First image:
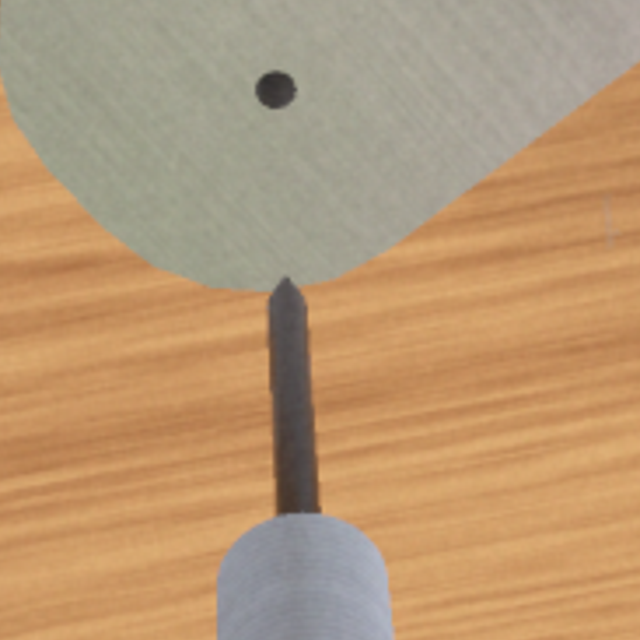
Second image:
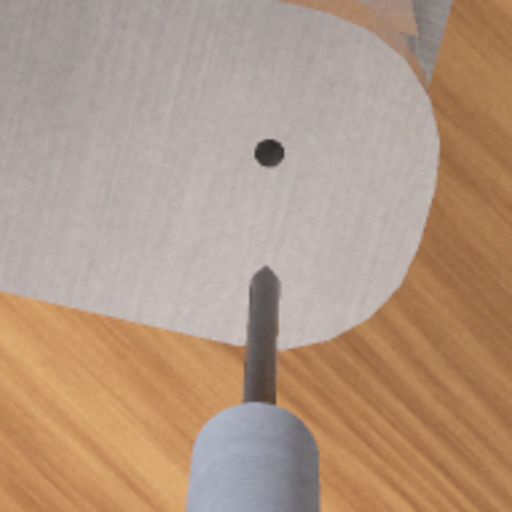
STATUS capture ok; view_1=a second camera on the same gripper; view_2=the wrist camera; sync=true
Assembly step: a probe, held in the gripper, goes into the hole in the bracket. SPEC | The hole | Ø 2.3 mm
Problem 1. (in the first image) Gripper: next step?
It's lined up and straight, so push it straight in.
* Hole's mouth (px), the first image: (275, 90)
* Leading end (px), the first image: (285, 278)
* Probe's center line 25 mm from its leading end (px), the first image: (300, 553)
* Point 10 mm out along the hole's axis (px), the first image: (278, 164)
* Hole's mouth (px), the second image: (269, 153)
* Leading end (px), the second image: (265, 267)
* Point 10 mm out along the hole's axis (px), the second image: (267, 199)
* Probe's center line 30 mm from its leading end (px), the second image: (254, 483)
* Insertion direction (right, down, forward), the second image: [0.00, -0.27, 0.96]
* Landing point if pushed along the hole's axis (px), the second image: (270, 151)
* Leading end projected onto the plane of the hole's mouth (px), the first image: (277, 92)
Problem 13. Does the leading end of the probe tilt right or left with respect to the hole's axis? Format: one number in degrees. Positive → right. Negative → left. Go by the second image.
0
